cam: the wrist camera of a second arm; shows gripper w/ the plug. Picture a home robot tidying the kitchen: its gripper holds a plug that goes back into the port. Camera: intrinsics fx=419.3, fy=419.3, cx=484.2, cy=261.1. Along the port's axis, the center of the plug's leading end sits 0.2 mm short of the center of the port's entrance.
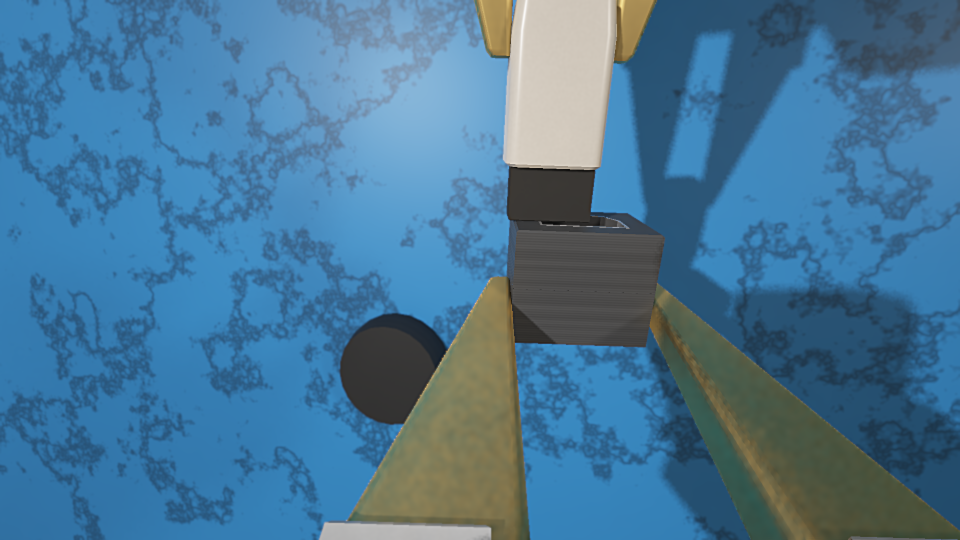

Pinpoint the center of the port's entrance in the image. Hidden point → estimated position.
x=579, y=220
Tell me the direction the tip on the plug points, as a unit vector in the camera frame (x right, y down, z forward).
[-0.04, 0.95, 0.31]
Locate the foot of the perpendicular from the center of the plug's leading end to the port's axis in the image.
x=579, y=219
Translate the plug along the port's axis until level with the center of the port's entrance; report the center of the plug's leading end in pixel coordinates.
x=545, y=217
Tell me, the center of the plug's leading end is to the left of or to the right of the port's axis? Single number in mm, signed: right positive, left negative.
-7
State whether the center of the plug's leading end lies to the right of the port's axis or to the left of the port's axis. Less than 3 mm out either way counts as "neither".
left
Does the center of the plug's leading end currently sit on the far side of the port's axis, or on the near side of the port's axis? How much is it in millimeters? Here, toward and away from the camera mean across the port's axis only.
1 mm to the far side
